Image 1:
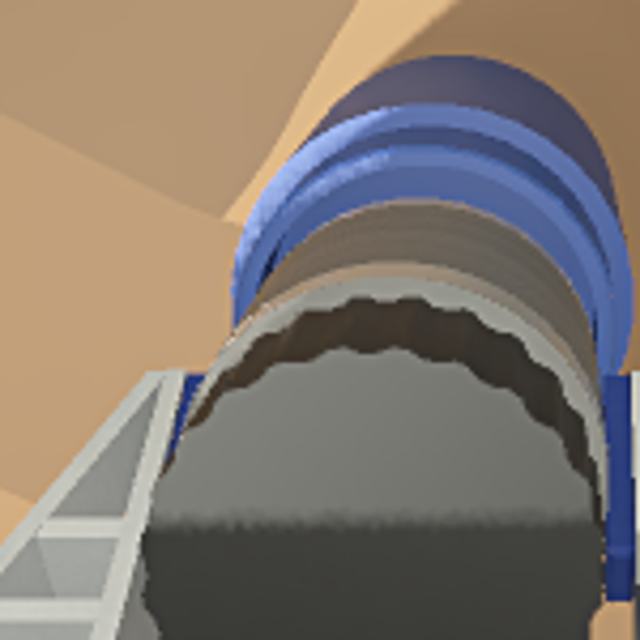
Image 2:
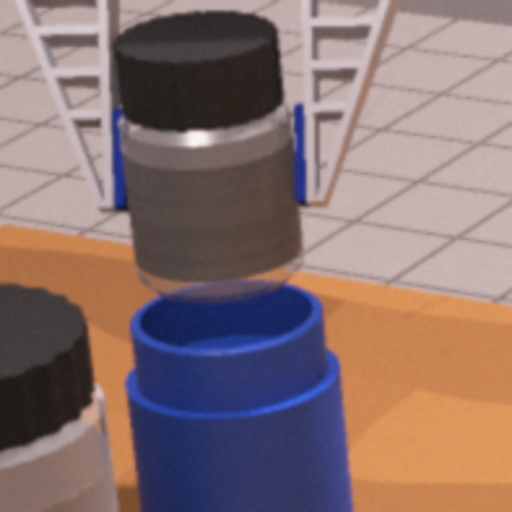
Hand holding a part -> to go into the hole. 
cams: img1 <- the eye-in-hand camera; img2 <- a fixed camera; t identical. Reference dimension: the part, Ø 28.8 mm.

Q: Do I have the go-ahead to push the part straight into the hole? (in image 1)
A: Yes. It's lined up and straight, so guide it straight in.
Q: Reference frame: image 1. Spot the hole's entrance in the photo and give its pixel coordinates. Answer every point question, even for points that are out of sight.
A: x=425, y=335
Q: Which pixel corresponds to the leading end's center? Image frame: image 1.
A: x=422, y=364
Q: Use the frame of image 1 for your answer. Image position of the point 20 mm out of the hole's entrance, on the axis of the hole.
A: x=408, y=407
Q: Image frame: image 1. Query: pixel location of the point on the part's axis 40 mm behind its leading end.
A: x=377, y=554
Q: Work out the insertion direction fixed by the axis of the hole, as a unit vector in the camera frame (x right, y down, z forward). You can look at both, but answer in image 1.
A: [-0.03, -0.23, 0.97]
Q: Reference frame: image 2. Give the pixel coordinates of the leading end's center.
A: x=221, y=275
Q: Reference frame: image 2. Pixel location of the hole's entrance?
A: x=226, y=314
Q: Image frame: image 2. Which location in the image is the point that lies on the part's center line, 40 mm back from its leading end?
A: x=197, y=50
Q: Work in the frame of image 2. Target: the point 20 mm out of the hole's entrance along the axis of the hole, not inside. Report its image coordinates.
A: x=214, y=204
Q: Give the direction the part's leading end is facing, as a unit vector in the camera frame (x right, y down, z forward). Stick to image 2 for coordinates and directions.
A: [0.05, 0.89, 0.46]
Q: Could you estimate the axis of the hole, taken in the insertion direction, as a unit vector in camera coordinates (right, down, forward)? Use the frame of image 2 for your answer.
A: [0.05, 0.89, 0.46]
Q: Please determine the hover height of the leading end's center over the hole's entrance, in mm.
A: 7.0 mm
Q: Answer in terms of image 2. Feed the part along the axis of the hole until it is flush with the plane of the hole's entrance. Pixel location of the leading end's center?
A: x=225, y=313
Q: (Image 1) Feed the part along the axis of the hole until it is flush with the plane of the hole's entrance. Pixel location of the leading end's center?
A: x=427, y=340
